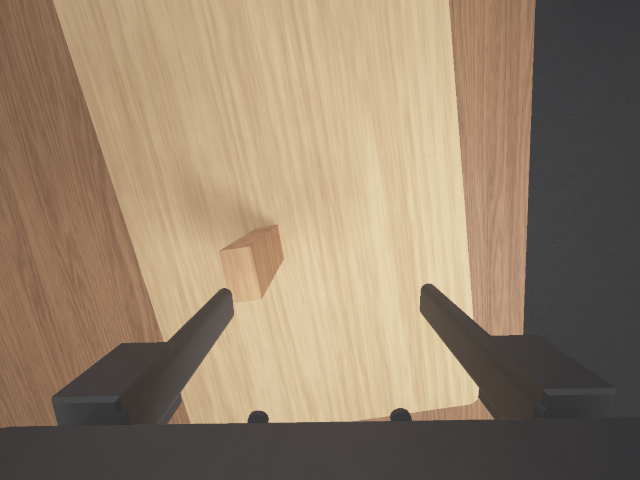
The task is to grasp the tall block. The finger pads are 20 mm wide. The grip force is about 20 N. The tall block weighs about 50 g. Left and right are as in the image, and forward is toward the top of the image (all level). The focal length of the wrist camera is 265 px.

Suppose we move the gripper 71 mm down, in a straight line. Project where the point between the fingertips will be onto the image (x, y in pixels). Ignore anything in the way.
(325, 265)

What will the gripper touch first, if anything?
The tall block

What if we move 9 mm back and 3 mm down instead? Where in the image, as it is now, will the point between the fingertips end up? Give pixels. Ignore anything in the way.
(326, 313)

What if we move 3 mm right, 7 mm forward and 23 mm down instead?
(329, 276)
